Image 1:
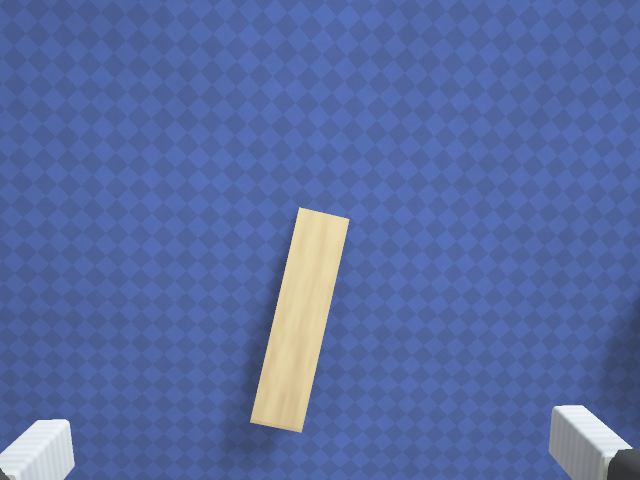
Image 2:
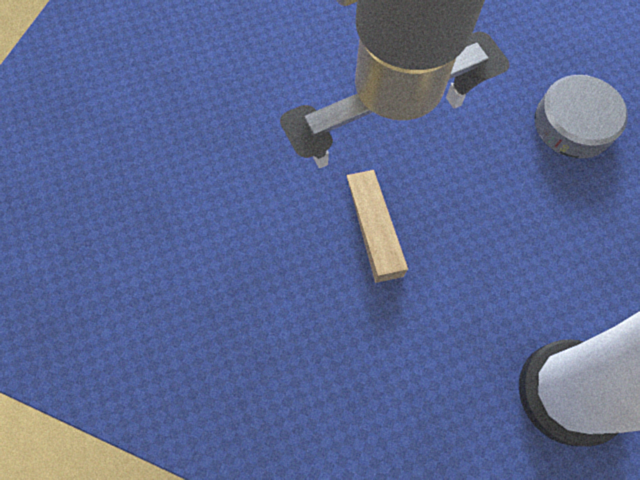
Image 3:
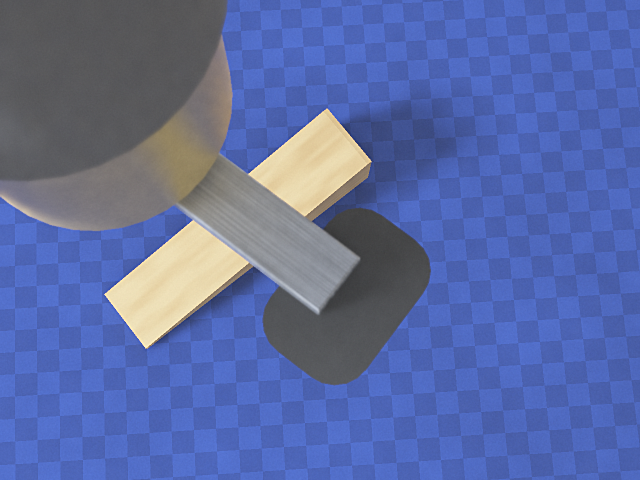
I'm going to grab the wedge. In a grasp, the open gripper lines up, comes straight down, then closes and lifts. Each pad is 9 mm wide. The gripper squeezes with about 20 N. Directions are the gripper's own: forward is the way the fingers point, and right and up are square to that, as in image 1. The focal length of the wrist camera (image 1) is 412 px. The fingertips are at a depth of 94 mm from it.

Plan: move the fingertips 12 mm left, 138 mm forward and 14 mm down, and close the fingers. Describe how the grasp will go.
It's held firmly, and lifts cleanly.

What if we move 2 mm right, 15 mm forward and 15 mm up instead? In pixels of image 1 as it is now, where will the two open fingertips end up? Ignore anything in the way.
[107, 351] and [529, 341]
